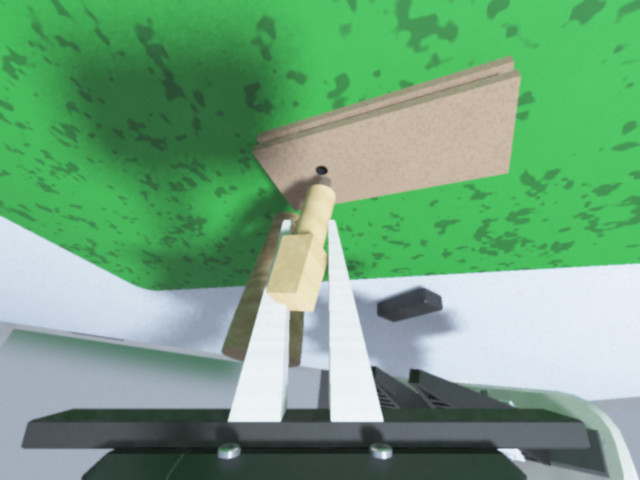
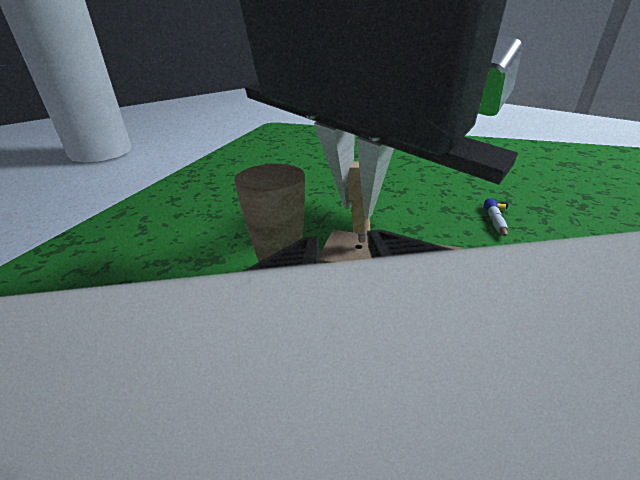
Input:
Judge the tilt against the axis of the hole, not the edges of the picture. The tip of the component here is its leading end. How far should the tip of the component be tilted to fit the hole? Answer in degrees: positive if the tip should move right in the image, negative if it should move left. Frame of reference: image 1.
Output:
-6°

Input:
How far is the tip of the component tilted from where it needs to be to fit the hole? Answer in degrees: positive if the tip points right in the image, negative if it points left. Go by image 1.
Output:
+6°

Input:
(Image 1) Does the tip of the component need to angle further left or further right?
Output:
Further left

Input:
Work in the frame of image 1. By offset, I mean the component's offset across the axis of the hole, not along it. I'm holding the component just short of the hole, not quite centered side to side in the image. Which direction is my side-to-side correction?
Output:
Leftward.
